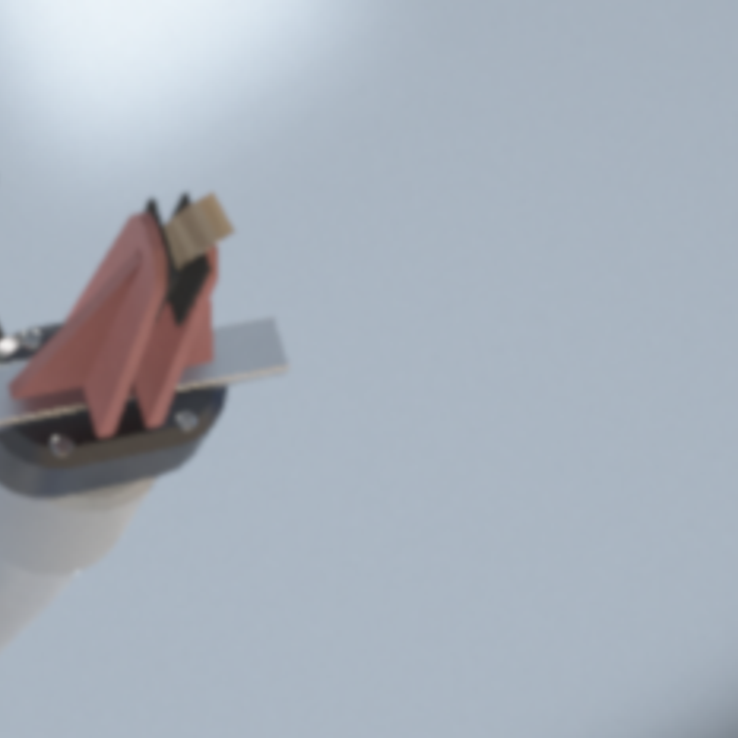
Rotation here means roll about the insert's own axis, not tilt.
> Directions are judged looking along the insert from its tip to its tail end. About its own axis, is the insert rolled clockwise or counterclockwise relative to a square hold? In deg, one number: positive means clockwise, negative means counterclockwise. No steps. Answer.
-18

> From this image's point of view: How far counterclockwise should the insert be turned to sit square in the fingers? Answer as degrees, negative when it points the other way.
-18
